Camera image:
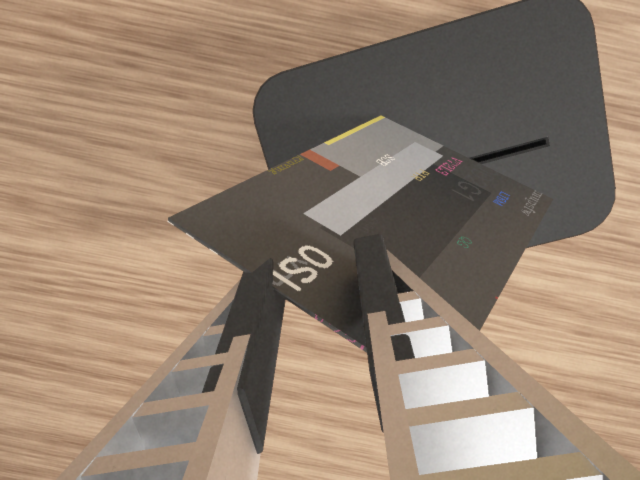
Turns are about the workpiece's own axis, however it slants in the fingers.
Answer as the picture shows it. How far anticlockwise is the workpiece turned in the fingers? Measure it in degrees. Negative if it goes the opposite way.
-31
